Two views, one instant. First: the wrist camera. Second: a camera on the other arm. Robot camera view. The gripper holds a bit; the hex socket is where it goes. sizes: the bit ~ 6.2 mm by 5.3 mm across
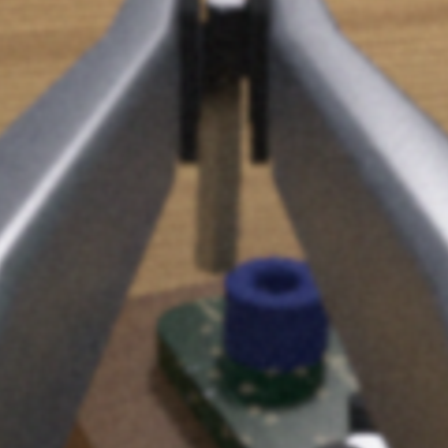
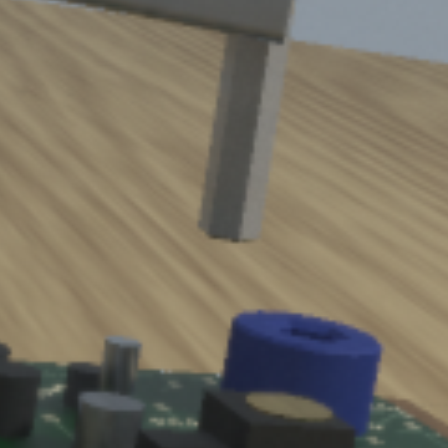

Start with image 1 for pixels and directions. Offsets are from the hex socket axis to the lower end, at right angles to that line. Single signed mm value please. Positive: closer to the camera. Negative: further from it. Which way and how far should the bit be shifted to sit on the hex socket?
-9.0

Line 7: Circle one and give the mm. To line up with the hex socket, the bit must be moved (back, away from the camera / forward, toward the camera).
Back, away from the camera, 9.0 mm

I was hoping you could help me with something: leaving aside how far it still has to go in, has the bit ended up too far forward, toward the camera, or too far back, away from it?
forward

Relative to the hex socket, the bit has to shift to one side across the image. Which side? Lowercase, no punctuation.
right

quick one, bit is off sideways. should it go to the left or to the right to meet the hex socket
to the right

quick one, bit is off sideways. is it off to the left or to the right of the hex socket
to the left
